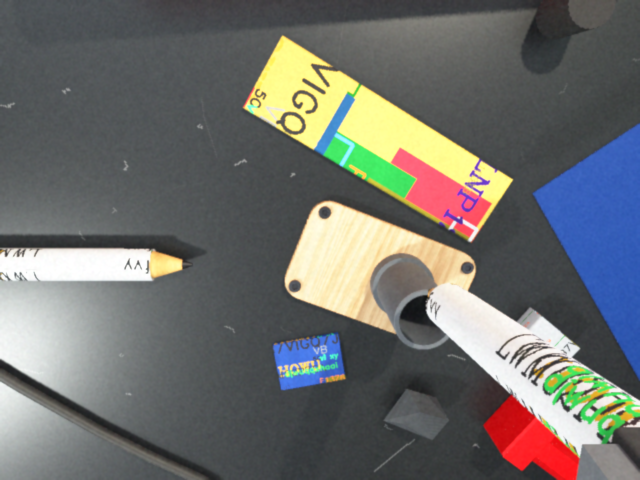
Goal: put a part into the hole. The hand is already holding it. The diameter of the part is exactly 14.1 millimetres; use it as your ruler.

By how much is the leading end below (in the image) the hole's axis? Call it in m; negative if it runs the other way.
-0.016
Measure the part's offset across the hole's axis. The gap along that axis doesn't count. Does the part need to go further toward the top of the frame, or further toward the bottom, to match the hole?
Further toward the bottom
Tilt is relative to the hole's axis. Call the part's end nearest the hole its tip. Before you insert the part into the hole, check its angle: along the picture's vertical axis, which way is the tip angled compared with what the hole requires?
Down
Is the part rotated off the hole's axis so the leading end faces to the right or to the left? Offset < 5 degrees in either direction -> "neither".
neither
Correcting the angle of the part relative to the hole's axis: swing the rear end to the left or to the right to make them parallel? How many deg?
left, 4 degrees
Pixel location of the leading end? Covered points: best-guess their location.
[429, 290]
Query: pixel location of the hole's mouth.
[425, 320]
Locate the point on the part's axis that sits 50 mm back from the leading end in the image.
[493, 340]
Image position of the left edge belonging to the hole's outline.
[399, 320]
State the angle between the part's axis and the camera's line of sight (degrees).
24 degrees
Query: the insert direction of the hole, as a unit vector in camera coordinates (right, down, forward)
[-0.06, -0.22, 0.97]
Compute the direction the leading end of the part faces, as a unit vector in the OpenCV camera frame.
[-0.12, -0.16, 0.98]
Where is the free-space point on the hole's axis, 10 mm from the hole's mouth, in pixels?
[432, 330]
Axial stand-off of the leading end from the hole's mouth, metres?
0.012 m
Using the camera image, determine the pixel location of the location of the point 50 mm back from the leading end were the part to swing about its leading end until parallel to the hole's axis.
[480, 352]
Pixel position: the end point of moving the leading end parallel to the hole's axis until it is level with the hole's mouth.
[421, 280]
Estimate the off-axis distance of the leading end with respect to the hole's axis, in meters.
0.016 m
